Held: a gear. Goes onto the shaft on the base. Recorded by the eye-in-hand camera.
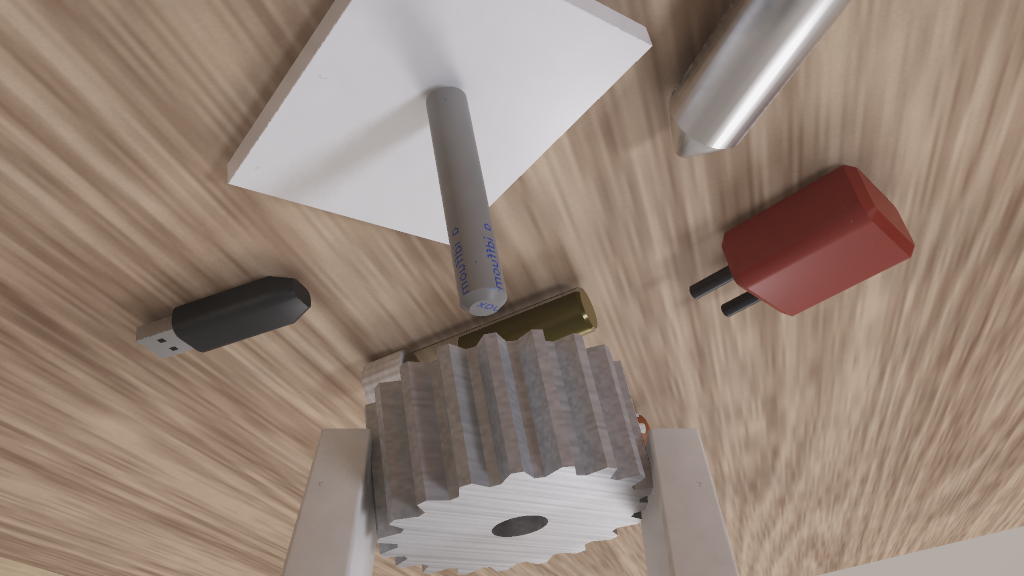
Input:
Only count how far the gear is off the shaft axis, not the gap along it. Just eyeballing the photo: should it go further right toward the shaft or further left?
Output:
It should go further right.
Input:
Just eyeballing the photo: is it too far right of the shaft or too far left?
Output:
It's too far left.
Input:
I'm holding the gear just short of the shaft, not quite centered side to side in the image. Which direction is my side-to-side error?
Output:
Leftward.
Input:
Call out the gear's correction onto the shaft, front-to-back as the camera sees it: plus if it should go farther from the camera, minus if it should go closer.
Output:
-3 mm
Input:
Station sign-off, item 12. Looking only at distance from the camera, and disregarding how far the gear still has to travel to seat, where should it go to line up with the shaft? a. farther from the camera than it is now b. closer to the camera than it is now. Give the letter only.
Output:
b
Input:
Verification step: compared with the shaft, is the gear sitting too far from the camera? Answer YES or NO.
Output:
YES
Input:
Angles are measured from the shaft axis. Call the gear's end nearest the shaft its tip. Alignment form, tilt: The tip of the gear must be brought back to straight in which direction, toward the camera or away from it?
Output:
The tip must be brought back 2° toward the camera.
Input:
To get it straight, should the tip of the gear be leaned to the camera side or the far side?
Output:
Lean it 2° to the camera side.
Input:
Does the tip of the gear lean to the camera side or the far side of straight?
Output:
It leans to the far side, by 2°.
